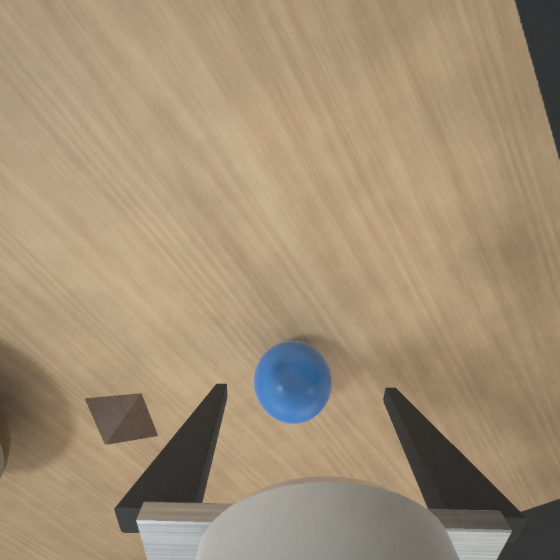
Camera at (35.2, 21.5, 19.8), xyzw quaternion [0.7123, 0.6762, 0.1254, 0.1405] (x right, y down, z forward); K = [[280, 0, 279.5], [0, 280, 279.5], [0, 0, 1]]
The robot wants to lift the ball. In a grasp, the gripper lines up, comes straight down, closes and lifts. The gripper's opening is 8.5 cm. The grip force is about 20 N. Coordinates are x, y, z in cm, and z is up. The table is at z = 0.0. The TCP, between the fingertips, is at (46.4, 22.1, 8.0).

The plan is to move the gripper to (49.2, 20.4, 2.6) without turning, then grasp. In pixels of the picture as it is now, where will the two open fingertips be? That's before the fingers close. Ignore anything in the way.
(222, 366) and (334, 369)

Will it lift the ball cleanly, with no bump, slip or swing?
Yes

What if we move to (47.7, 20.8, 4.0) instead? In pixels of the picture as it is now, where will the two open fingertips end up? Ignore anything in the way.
(220, 362) and (343, 365)

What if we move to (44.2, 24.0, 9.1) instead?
(255, 368) and (436, 372)

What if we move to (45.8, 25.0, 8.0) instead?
(279, 378) and (439, 382)

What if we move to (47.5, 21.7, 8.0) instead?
(222, 404) and (375, 408)
